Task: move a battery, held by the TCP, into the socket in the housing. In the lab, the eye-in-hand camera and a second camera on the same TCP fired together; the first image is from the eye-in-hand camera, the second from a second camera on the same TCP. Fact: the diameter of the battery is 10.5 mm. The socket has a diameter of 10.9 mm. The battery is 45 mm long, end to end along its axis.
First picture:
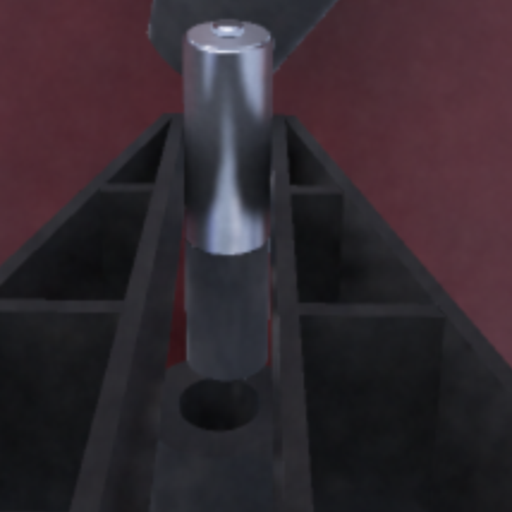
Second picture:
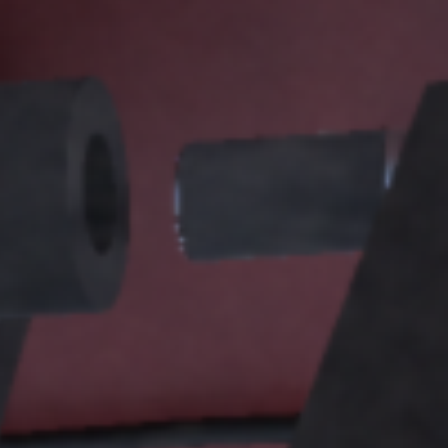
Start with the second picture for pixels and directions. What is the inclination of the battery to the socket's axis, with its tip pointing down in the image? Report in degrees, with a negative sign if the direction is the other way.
0

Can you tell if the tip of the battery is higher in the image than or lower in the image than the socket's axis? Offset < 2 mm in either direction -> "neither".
neither

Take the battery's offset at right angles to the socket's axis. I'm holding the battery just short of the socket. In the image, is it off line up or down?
down
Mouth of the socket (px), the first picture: [219, 403]
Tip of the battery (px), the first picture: [227, 357]
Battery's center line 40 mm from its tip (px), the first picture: [228, 66]
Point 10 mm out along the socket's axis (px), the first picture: [219, 338]
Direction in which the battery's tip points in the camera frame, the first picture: [-0.01, 0.95, 0.32]
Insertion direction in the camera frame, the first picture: [-0.01, 0.95, 0.32]
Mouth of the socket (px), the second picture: [100, 193]
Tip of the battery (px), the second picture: [187, 202]
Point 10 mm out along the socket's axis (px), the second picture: [211, 185]
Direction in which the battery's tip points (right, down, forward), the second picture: [-1.00, 0.08, 0.06]
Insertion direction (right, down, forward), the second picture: [-1.00, 0.08, 0.06]
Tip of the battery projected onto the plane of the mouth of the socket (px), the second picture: [100, 208]
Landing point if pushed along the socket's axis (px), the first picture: [227, 407]
